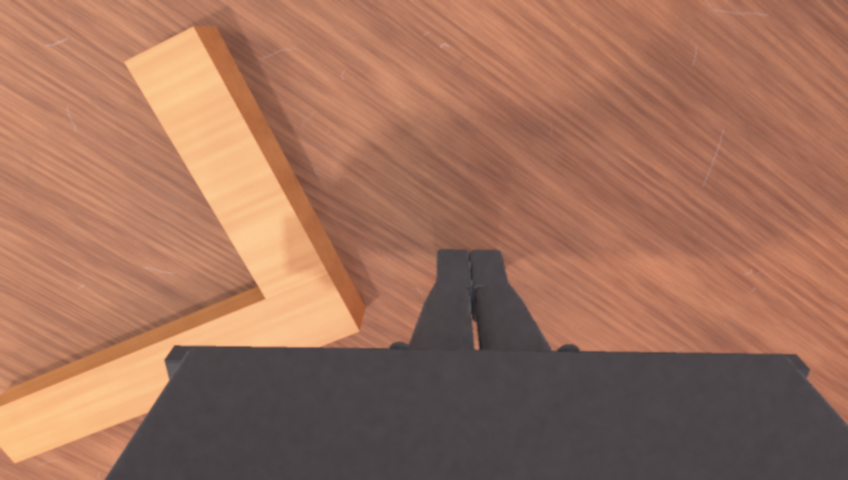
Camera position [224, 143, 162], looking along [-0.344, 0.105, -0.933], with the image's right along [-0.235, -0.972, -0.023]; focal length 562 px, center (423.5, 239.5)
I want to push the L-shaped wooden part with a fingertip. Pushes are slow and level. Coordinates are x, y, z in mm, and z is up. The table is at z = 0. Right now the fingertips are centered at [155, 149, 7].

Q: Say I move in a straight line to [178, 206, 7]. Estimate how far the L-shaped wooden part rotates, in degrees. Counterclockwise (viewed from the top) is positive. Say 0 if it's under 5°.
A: 9
